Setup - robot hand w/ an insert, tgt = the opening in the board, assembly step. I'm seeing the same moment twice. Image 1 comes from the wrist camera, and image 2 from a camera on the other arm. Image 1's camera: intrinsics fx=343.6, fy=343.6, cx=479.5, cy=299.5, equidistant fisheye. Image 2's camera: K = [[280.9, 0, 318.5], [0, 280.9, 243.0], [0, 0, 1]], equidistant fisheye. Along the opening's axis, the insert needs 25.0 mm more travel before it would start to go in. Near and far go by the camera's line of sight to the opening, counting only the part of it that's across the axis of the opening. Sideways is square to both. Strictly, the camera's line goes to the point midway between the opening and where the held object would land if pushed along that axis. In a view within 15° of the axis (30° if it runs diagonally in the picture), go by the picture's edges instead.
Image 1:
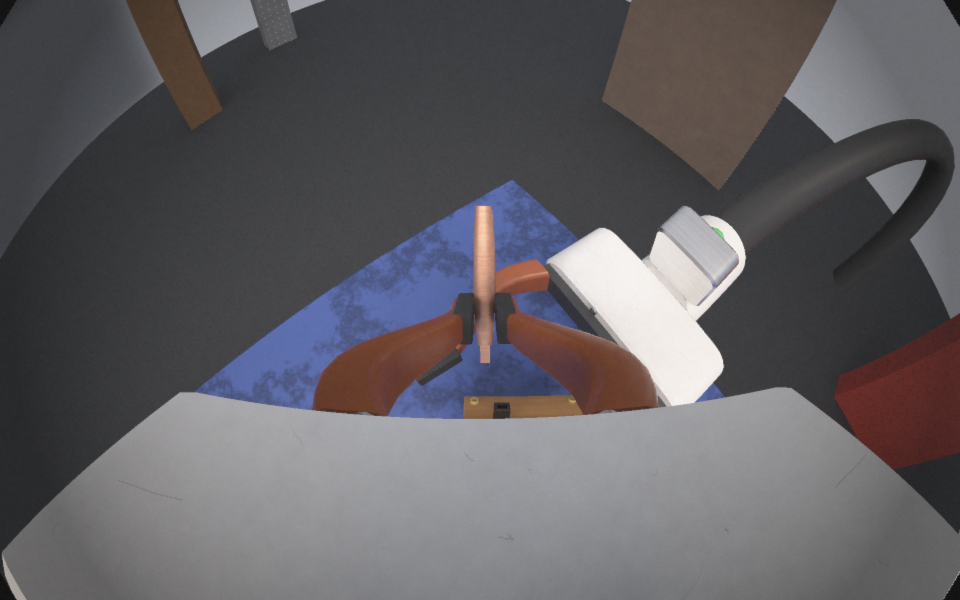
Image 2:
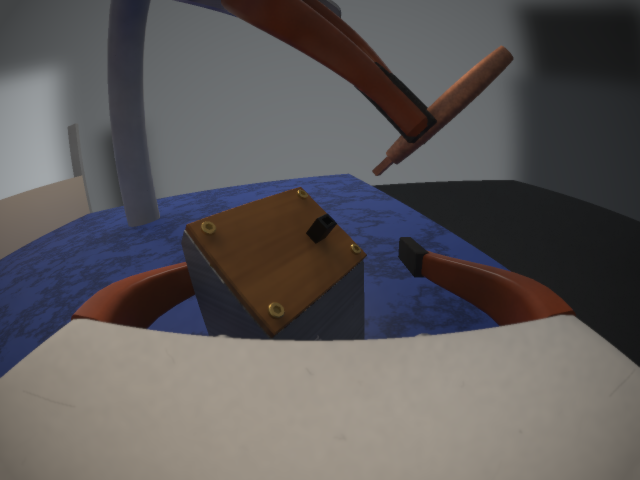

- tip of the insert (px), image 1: [485, 361]
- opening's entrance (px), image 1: [502, 406]
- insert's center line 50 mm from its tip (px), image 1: [484, 248]
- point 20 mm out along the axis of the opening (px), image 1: [504, 372]
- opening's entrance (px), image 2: [327, 220]
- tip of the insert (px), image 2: [375, 173]
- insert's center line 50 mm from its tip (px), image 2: [473, 83]
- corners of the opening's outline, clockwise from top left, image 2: [321, 219], [328, 215], [333, 221], [327, 224]
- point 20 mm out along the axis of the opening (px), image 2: [355, 184]
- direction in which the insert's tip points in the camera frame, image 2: [-0.59, 0.53, 0.61]
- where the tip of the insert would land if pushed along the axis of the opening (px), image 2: [340, 216]
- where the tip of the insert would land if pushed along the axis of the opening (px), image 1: [483, 404]
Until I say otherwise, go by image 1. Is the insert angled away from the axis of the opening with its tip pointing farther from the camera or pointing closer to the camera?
closer
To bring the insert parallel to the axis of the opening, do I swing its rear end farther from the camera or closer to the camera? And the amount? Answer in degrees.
closer, 7°
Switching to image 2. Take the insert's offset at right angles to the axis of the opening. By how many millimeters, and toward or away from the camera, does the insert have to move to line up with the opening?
8.6 mm toward the camera.
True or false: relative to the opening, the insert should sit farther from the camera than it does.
False
